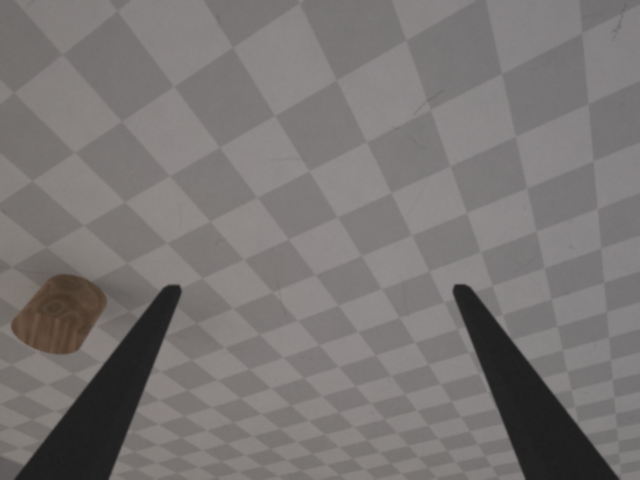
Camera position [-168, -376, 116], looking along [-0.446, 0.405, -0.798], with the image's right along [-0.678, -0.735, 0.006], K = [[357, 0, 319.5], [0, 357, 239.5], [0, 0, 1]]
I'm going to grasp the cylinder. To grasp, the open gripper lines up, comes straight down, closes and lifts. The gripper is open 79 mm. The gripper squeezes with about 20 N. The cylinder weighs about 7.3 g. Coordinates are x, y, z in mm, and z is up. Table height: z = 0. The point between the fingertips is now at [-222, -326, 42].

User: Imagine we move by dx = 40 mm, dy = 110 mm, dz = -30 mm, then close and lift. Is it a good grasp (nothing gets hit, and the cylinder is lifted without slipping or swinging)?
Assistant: Yes.

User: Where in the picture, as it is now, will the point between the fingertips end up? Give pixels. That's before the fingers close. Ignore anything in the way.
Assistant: [66, 315]
